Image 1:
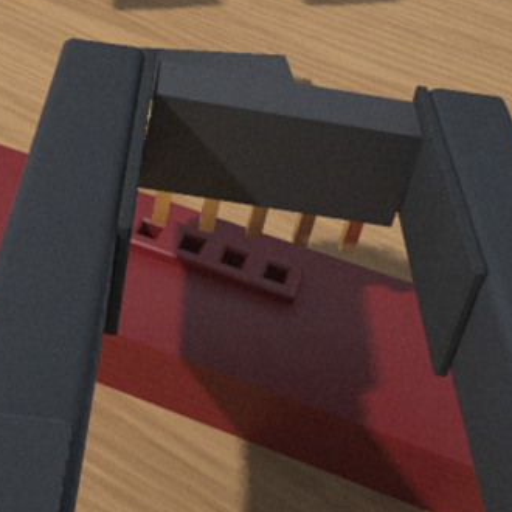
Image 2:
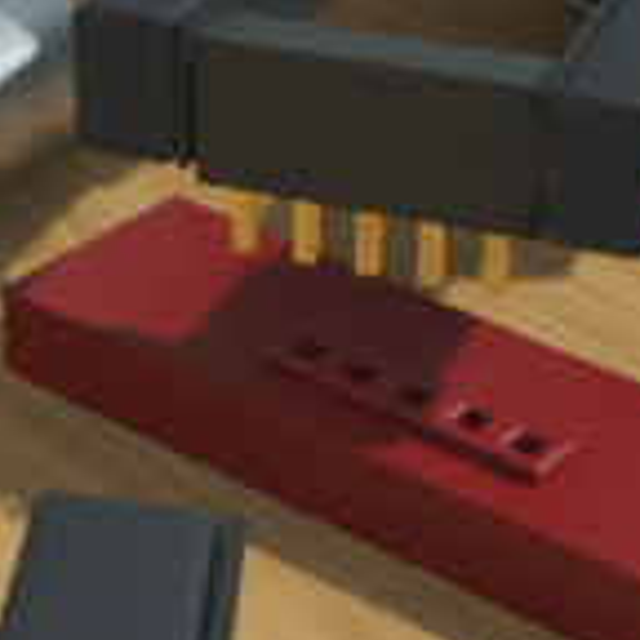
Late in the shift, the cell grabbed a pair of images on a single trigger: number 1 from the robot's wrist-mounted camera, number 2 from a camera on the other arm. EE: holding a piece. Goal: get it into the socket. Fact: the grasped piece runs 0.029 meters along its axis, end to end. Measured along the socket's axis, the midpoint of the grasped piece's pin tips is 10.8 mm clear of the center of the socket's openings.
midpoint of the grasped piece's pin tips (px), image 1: x=253, y=233
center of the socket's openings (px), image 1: x=191, y=242
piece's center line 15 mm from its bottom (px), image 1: x=271, y=165
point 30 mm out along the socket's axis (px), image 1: x=215, y=106
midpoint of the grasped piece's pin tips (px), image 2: x=367, y=269
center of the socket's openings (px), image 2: x=415, y=392
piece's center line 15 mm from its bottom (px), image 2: x=370, y=155
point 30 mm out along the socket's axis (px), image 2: x=429, y=168
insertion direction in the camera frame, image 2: [-0.03, 0.83, 0.56]
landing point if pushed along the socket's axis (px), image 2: x=364, y=345
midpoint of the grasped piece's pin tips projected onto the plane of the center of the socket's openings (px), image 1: x=242, y=280
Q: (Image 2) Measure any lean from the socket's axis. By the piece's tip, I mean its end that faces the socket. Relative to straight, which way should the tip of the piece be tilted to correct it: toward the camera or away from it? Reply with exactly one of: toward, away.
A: away
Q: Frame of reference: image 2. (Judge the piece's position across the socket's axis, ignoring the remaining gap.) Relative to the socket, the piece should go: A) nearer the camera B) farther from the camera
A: A
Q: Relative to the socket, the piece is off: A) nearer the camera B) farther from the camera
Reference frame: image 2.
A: B
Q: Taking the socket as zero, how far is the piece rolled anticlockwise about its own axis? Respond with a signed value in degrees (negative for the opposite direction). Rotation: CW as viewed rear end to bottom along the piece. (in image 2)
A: 17
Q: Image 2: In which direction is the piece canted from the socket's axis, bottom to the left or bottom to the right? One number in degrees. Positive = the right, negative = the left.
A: 1
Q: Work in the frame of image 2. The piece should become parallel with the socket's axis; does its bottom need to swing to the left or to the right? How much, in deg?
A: 1° left
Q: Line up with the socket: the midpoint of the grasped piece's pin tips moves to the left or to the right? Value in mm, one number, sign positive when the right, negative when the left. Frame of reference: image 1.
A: -10.2
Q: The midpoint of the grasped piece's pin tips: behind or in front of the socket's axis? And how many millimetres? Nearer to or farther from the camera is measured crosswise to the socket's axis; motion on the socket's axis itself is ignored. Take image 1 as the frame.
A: 6.7 mm in front
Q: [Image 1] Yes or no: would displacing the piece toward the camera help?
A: No
